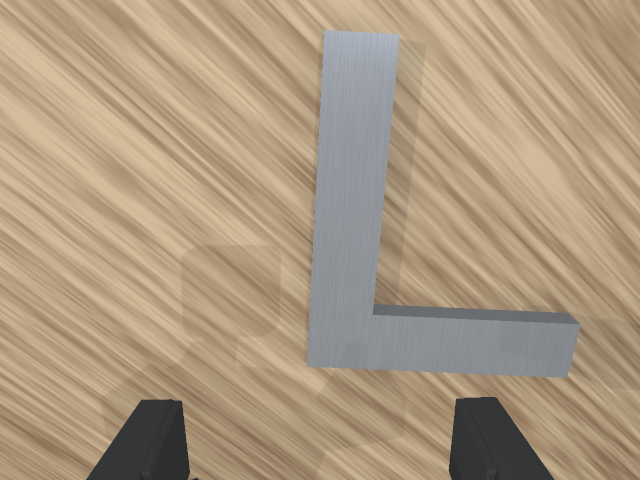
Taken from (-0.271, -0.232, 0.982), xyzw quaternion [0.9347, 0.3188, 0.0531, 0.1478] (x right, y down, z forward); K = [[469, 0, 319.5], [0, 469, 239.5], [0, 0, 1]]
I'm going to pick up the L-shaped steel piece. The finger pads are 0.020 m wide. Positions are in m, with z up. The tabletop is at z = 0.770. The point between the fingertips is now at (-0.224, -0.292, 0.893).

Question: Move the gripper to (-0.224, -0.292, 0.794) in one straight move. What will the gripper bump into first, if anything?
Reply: Nothing

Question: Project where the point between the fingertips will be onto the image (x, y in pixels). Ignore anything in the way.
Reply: (318, 272)

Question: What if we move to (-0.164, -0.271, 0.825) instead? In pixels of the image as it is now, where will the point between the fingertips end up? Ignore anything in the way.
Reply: (476, 352)
